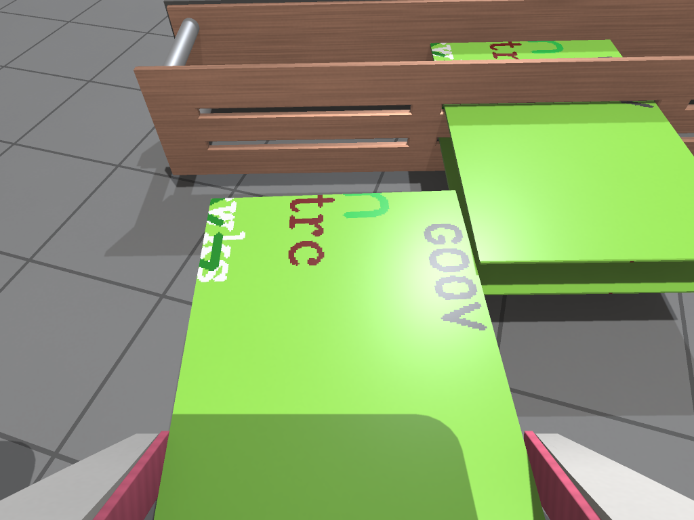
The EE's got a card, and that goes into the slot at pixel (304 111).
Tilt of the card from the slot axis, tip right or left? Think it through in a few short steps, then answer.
Tip at (334, 195)
50 mm back along its center line: (344, 415)
If it were straight, that would be at (329, 413)
The difference has a component of 15.4 px right
At about 6.35 px/mm, that's 15.4 / 6.35 = 2.4 mm
Its tail end leans asin(2.4 / 50) = 3° that way, so its tip points left
Answer: left
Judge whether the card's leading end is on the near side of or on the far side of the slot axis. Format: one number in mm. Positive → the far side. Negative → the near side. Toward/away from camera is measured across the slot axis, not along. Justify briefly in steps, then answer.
Tip at (334, 195), slot at (304, 111)
Gap along the axis ≈ 30.5 mm
Pushed straight in, it lands at (335, 115)
Its miss has a component of 1.4 px to the far side
Scale that way ≈ 3.32 px/mm
Offset = 1.4 / 3.32 = 0.4 mm
Answer: 0.4
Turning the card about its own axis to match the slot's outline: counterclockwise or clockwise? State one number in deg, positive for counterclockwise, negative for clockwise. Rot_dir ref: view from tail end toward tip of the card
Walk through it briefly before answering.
Across its tip, its midline runs from (217, 199) to (448, 191)
Matched to the slot, that would run from (218, 200) to (449, 189)
So it's rolled about 1° clockwise
Answer: 1
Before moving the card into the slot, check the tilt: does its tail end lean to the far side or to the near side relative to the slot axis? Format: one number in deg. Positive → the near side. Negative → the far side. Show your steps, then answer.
If it were straight, the card would be seen about 43° from end-on
It's seen about 44° from end-on
Its tail end leans 44 - 43 = 1° to the far side, so its tip points to the near side
Answer: -1
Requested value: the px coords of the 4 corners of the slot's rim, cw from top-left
(197, 109), (410, 105), (410, 113), (199, 117)
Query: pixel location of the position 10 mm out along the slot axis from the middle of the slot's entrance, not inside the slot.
(302, 134)
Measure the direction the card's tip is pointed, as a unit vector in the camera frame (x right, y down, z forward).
[-0.05, -0.78, 0.63]
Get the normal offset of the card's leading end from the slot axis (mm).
8.2 mm
